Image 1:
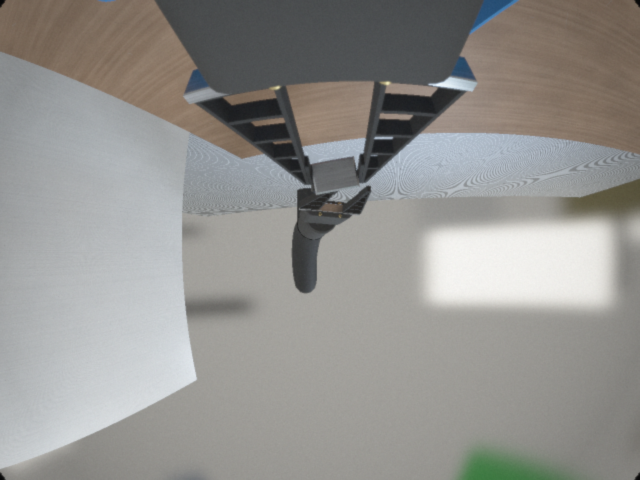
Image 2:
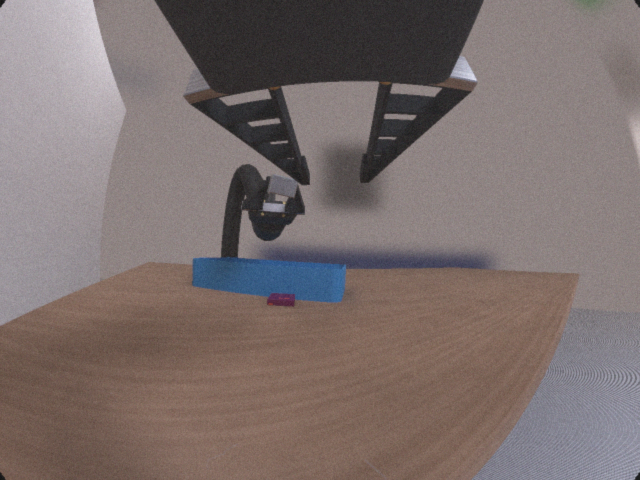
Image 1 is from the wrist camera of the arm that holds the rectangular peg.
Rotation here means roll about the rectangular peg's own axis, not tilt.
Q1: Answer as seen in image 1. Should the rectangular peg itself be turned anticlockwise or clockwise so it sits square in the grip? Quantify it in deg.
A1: clockwise, 8°

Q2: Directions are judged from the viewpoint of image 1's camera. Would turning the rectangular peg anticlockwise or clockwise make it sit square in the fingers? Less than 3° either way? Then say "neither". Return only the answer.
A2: clockwise

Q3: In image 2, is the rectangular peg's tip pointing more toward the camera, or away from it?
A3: toward

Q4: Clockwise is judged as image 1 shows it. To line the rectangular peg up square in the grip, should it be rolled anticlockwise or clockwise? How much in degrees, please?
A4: clockwise, 8°

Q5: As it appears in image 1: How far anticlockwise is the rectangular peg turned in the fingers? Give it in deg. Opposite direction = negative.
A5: 8
